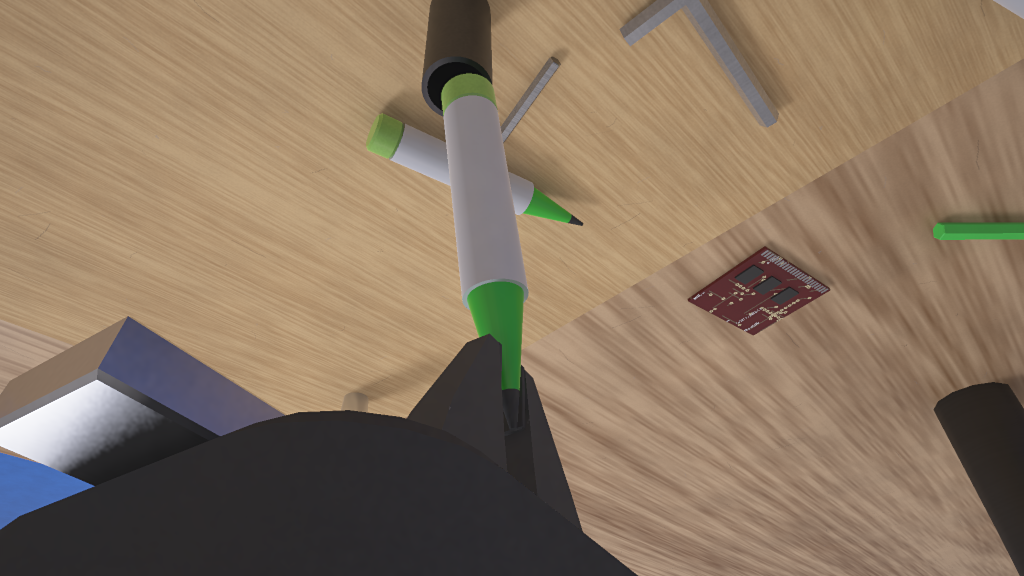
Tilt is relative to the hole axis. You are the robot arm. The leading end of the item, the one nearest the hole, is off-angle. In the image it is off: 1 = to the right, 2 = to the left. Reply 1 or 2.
2

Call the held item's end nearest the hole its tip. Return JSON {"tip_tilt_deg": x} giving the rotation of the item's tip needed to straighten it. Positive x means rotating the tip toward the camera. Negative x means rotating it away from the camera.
{"tip_tilt_deg": -7.4}

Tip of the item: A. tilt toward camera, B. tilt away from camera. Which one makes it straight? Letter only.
B

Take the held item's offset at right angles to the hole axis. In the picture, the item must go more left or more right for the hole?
More left

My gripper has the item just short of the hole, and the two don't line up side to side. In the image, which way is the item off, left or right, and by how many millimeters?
Right, 2.8 mm

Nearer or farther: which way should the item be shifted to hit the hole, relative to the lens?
Farther
